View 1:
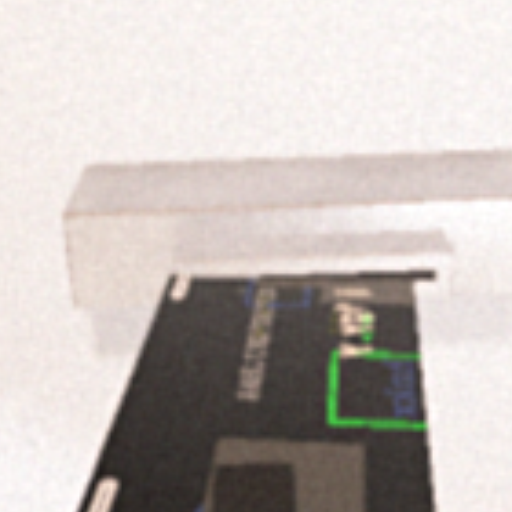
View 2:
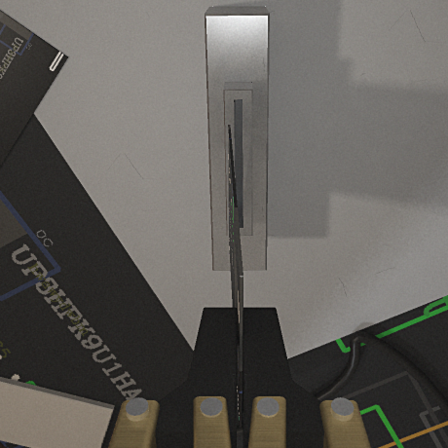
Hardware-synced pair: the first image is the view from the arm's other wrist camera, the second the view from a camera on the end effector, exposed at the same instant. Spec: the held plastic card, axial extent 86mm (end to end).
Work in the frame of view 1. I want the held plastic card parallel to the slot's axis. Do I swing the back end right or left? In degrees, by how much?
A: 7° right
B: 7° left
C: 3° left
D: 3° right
A
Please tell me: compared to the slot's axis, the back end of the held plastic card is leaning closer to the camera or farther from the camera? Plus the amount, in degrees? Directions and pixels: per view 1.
Farther, 2°
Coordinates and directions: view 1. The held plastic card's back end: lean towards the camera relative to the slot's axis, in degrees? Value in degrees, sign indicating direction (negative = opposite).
-2
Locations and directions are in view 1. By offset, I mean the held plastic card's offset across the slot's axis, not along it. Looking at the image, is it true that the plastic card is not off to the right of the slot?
Yes
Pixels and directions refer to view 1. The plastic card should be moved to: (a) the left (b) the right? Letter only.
b
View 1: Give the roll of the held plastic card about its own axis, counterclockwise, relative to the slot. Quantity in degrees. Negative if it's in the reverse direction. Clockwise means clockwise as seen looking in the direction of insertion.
-1
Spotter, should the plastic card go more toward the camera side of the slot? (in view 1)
No
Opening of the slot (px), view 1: [313, 279]
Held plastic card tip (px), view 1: [290, 279]
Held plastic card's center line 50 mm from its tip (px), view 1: [269, 416]
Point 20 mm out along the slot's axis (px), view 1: [320, 320]
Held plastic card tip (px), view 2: [229, 186]
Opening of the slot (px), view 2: [238, 166]
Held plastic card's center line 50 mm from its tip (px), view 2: [234, 267]
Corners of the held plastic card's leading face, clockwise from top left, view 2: [227, 127], [230, 127], [230, 238], [228, 238]
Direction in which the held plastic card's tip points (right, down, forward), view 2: [-0.05, -0.47, 0.88]
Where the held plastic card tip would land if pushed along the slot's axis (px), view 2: [229, 179]
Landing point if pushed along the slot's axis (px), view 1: [289, 265]
